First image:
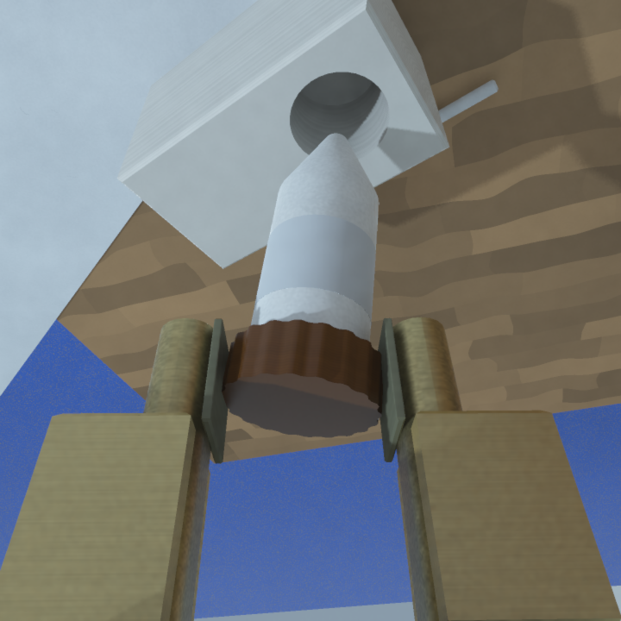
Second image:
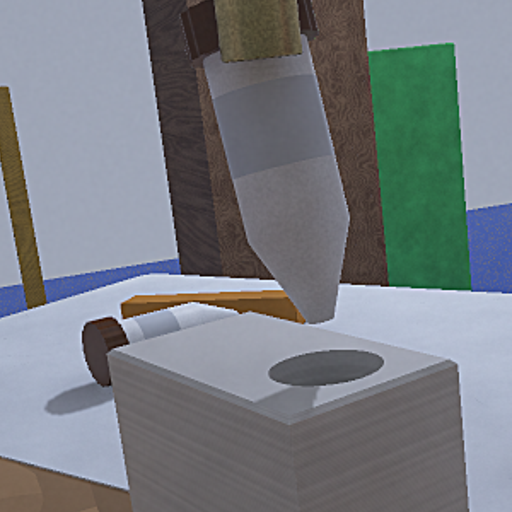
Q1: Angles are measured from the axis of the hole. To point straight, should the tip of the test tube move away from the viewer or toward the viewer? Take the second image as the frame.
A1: away
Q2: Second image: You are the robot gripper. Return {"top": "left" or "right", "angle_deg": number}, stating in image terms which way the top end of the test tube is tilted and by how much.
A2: {"top": "left", "angle_deg": 8}
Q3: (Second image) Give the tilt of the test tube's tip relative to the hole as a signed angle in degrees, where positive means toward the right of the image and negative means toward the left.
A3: +8°
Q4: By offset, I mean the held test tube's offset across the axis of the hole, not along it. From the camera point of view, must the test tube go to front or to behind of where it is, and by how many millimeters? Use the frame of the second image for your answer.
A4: To front, 1 mm
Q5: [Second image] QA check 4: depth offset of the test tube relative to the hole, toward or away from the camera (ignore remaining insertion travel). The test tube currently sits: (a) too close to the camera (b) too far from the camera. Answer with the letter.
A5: b
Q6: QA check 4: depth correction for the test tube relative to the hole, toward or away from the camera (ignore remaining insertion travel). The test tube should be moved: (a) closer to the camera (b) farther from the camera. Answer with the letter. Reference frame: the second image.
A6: a
